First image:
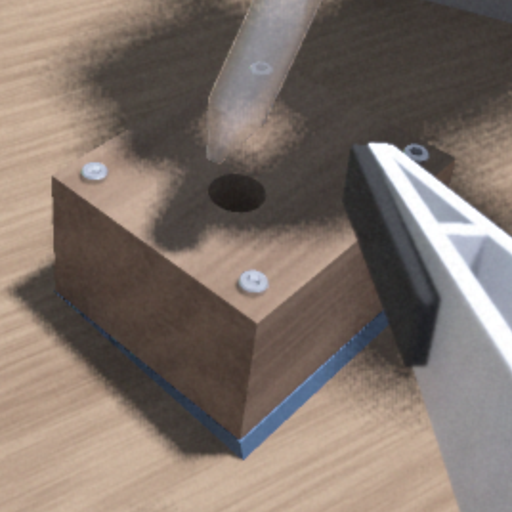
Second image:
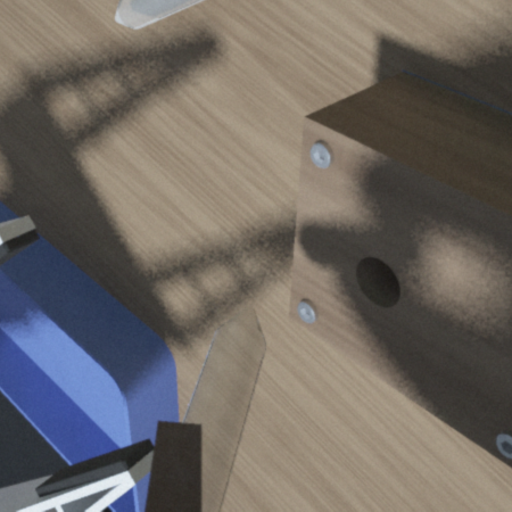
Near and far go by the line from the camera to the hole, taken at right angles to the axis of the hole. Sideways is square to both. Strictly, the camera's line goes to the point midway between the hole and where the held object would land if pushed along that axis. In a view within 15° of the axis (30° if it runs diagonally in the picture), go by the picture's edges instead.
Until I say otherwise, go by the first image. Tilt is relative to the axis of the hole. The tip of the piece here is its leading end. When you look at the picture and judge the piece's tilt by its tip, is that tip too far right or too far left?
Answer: The tip is too far left.

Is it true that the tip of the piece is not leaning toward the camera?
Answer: No

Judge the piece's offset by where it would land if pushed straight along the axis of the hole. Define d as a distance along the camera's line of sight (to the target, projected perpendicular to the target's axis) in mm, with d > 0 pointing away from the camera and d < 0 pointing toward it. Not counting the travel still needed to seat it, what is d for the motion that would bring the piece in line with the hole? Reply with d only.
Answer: 14

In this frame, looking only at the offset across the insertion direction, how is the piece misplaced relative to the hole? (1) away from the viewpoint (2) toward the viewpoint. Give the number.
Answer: 2

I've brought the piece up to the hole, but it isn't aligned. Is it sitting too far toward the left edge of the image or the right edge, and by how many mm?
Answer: The left edge, 4 mm
